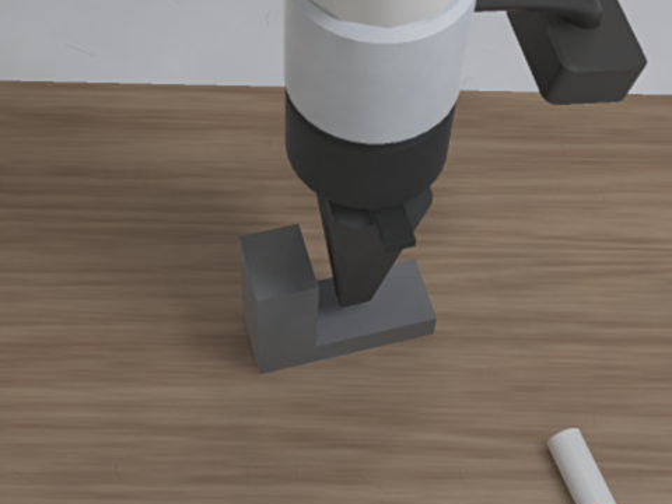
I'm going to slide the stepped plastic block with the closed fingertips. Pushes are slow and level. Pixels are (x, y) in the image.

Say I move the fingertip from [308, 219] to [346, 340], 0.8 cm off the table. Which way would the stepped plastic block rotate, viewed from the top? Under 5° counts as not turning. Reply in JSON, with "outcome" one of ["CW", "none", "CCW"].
{"outcome": "CW"}
